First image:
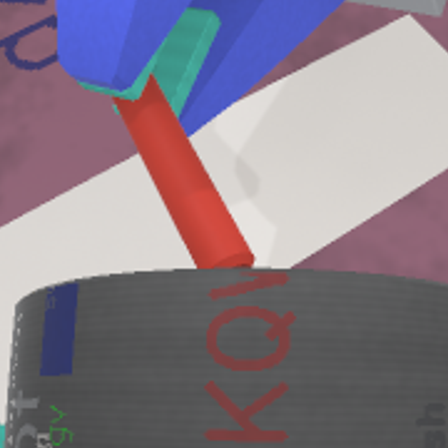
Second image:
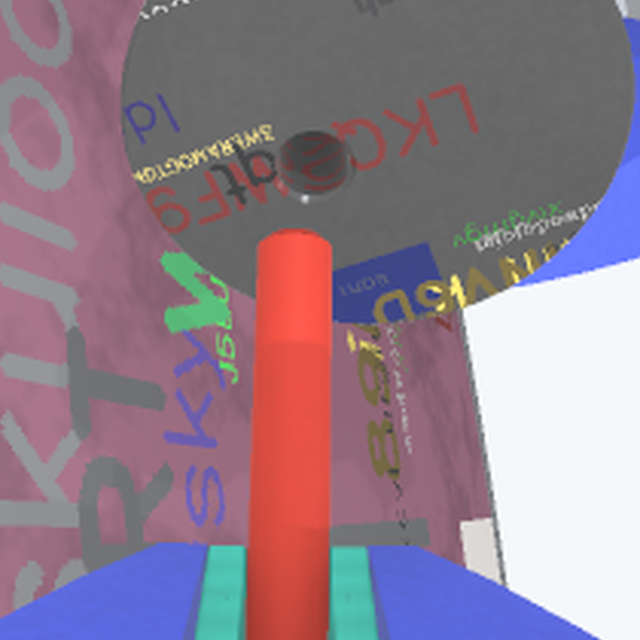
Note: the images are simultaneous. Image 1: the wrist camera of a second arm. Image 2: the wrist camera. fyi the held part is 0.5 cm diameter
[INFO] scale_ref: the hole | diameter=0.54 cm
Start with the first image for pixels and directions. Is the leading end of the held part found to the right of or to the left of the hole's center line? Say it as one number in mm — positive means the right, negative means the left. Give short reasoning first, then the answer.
Tip at x=233, y=276, hole at x=248, y=339
Gap along the axis ≈ 6.0 mm
Pushed straight in, it lands at x=231, y=343
Its miss has a component of 16.9 px to the left
Scale that way ≈ 11.84 px/mm
Offset = 16.9 / 11.84 = 1.4 mm
Final answer: -1.4
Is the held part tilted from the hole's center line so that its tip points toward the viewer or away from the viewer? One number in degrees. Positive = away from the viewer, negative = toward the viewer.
-14
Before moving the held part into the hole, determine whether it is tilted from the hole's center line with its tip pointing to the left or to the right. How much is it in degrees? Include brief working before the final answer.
Tip at x=233, y=276
20 mm back along its center line: x=149, y=117
If it were straight, that would be at x=238, y=76
The difference has a component of 90.7 px to the left
At about 10.0 px/mm, that's 90.7 / 10.0 = 9.1 mm
Its back end leans asin(9.1 / 20) = 27° that way, so its tip points to the right
Final answer: 27 deg right
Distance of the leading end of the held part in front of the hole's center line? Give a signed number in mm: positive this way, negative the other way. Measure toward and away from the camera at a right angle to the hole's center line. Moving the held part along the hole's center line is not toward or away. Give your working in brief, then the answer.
The first image: tip at x=233, y=276, hole at x=248, y=339
The second image: tip at x=294, y=239, hole at x=313, y=166
Let g be the gap along the axis, d the offset away from the first image's camera, and s the offset to the right in the first image
s ≈ -1.4 mm
In the first image it looks 5.6 mm out along the axis: 0.99 g - 0.16 d = 5.6
In the second image it looks -1.4 mm across the axis (right is positive): -0.93 d - 0.37 s = -1.4
Solving: g = 6.0 mm, d = 2.1 mm
Final answer: -2.1
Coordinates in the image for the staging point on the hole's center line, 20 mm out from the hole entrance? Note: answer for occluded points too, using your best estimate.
x=252, y=122
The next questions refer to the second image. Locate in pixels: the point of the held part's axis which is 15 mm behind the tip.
x=290, y=458
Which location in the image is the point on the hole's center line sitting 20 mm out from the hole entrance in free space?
x=318, y=358
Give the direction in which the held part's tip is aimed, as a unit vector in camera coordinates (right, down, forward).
[0.02, -0.91, 0.42]
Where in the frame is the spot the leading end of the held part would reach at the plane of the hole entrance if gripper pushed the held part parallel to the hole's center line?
x=295, y=191
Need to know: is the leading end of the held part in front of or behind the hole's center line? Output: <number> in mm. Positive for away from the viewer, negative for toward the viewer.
2.1
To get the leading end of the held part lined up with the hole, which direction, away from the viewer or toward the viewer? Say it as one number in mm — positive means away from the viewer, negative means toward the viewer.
-2.1
